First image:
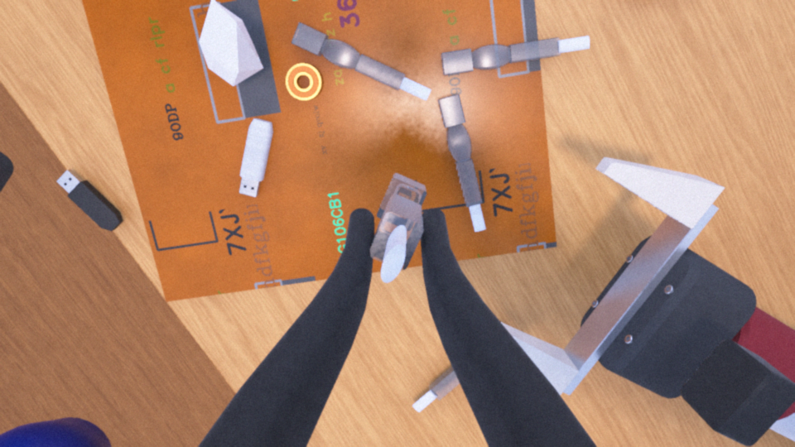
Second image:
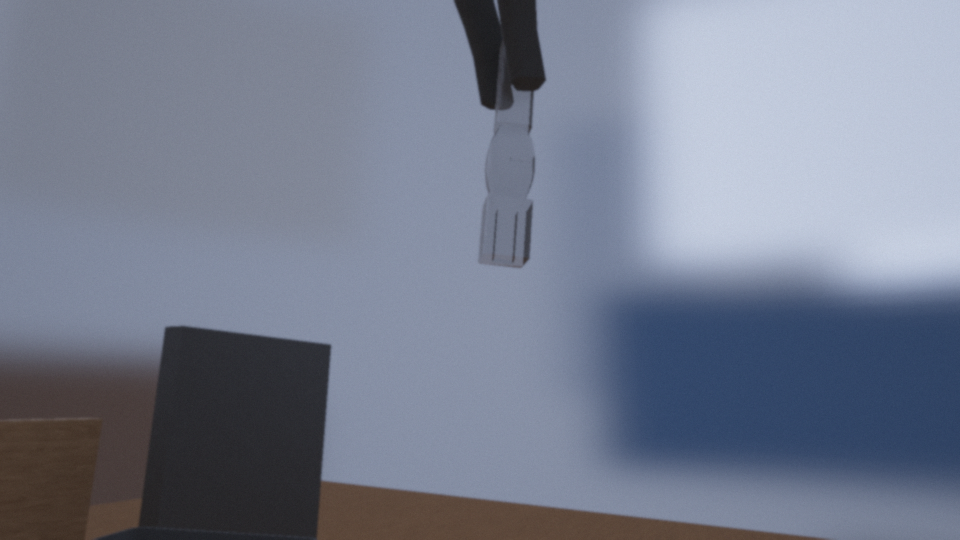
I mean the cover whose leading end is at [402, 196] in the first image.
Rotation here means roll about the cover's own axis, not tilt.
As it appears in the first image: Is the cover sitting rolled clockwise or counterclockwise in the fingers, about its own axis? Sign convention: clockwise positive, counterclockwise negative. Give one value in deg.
+24

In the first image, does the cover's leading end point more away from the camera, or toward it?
Away
